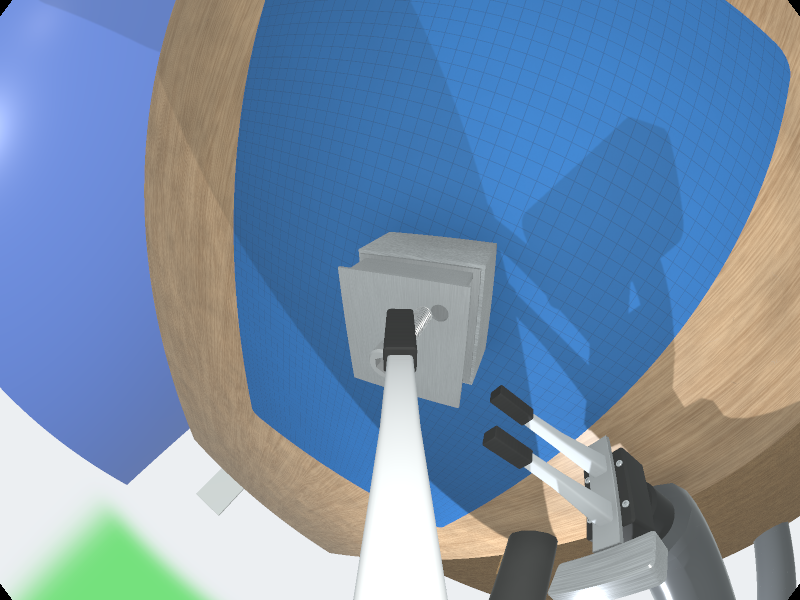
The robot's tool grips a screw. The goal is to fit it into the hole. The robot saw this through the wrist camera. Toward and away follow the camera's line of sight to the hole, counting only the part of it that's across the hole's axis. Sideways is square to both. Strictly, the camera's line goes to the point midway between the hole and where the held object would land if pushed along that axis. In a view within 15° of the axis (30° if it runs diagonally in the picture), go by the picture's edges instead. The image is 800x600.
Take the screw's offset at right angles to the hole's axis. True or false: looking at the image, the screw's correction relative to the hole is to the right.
True

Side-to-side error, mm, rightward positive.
-5.2 mm
